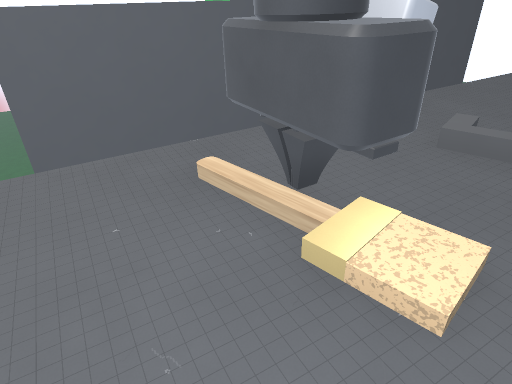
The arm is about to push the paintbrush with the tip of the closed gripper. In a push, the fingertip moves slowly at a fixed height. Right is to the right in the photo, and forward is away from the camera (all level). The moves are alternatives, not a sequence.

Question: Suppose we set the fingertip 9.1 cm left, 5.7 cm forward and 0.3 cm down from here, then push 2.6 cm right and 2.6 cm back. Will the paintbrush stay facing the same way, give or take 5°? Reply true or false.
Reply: true

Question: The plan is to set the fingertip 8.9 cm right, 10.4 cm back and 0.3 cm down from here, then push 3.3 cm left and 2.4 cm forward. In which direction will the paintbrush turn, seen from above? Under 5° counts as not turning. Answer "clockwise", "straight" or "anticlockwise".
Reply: straight
